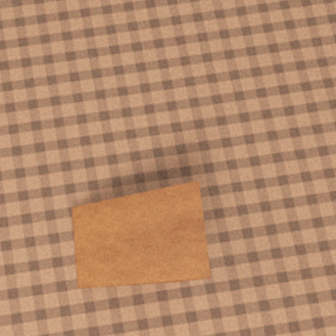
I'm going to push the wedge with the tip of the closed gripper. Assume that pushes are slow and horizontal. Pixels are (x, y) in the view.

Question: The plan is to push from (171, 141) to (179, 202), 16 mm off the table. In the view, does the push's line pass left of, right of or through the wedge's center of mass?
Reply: Right of it

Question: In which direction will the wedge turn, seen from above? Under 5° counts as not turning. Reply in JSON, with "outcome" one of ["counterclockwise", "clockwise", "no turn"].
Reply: {"outcome": "clockwise"}
